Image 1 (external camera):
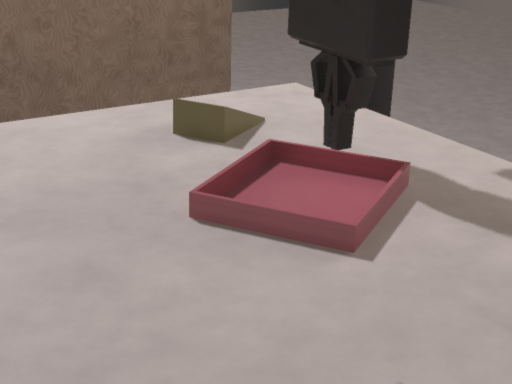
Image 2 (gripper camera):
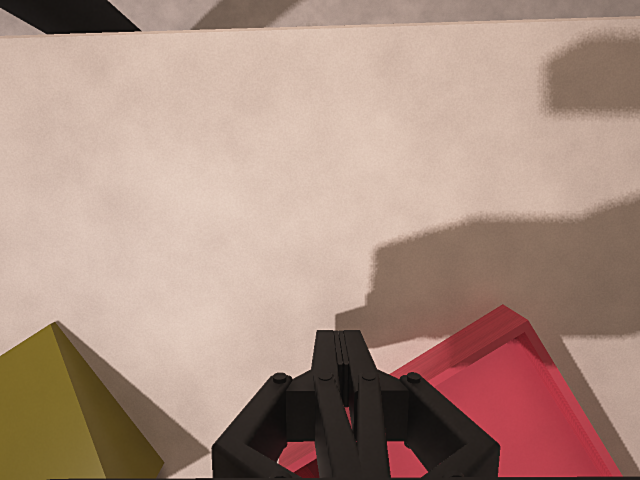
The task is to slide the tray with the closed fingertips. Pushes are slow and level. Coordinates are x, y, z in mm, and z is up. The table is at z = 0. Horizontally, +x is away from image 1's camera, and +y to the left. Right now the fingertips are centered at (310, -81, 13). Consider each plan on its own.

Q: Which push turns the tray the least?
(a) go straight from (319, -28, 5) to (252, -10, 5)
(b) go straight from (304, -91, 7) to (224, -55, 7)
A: (b)

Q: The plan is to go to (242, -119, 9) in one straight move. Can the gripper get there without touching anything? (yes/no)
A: no

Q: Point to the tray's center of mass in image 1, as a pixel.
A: (305, 193)

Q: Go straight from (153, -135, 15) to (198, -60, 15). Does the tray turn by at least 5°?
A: No

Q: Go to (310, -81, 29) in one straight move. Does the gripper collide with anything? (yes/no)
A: no

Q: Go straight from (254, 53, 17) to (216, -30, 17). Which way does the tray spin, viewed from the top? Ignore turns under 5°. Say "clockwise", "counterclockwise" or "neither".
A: neither

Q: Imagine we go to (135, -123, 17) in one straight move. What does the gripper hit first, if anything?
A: The tray

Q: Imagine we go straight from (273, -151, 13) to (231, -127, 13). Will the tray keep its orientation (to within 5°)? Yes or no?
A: No

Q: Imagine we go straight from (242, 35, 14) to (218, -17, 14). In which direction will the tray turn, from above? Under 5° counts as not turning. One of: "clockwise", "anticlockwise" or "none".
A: none

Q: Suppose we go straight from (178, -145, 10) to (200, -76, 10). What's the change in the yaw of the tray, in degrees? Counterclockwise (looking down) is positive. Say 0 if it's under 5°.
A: 0

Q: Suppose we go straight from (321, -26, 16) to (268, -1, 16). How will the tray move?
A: It slides, and turns counterclockwise by about 20° (seen from above).

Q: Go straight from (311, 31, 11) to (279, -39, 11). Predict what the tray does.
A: It slides, and turns clockwise by about 15° (seen from above).

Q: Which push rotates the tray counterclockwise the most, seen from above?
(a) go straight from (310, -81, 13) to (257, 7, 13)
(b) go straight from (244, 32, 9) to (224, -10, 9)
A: (a)

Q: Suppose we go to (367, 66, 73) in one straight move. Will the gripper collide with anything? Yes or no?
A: No

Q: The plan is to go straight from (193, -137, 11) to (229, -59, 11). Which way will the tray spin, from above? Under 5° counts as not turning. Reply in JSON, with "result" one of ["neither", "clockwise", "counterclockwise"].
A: {"result": "counterclockwise"}

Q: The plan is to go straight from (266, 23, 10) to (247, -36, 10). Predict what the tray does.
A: It slides, and turns clockwise by about 20° (seen from above).

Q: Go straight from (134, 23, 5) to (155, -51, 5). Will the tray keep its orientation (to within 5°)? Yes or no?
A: No
